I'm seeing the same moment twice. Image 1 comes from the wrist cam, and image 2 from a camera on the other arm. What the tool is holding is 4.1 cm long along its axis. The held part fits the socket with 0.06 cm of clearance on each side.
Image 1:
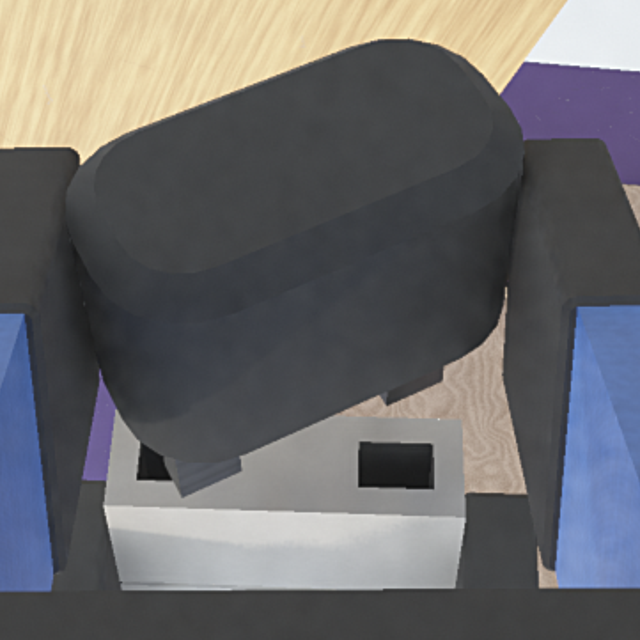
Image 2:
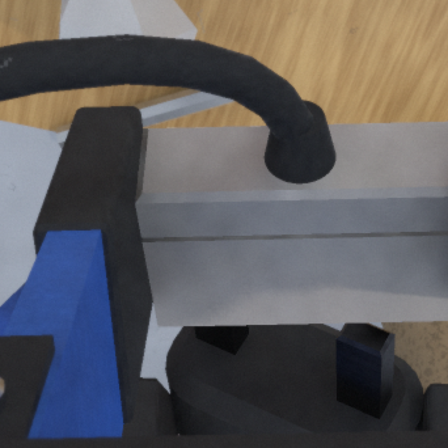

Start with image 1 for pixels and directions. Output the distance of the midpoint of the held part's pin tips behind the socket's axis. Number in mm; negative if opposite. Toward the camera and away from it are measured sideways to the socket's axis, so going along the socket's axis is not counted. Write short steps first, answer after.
Image 1: leading end at [305, 425], socket at [285, 461]
Image 2: leading end at [287, 301], socket at [303, 286]
Let g be the gap along the axis, d the offset away from image 1's camera, and s the offset to the right in image 1
s ≈ 2.1 mm
In image 1 it looks 3.5 mm out along the axis: 0.5 g + 0.87 d - 0.01 s = 3.5
In image 2 it looks 1.9 mm out along the axis: 0.58 g - 0.81 d - 0.04 s = 1.9
Solving: g = 5.0 mm, d = 1.2 mm
=> +1.2

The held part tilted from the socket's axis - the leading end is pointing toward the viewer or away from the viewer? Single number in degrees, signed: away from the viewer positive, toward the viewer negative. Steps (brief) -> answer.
If it were straight, the held part would be seen about 31° from end-on
It's seen about 31° from end-on
Its back end leans 31 - 31 = 0°
=> 0

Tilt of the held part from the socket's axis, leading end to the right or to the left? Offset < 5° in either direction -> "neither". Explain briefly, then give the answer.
Leading end at [305, 425]
30 mm back along its center line: [298, 238]
If it were straight, that would be at [303, 235]
The difference has a component of 5.5 px to the left
At about 12.07 px/mm, that's 5.5 / 12.07 = 0.5 mm
Its back end leans asin(0.5 / 30) = 1° that way, so its leading end points to the right
=> neither

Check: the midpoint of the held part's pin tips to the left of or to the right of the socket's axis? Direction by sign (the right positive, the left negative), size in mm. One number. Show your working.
Leading end at [305, 425], socket at [285, 461]
Gap along the axis ≈ 5.0 mm
Pushed straight in, it lands at [306, 451]
Its miss has a component of 20.9 px to the right
Scale that way ≈ 10.01 px/mm
Offset = 20.9 / 10.01 = 2.1 mm
=> +2.1

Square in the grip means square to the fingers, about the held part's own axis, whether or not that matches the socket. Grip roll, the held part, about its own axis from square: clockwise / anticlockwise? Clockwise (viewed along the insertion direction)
anticlockwise

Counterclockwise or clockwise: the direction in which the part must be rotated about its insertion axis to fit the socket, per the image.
clockwise

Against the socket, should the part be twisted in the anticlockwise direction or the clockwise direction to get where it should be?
clockwise
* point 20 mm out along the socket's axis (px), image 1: [281, 349]
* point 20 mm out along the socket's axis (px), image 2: [305, 372]
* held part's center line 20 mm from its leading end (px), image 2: [293, 385]
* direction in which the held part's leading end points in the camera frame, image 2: [-0.04, -0.70, -0.71]
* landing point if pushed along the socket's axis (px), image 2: [286, 278]

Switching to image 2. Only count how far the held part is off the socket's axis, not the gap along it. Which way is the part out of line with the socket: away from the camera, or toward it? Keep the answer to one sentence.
It is out of line away from the camera.

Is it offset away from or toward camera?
Away
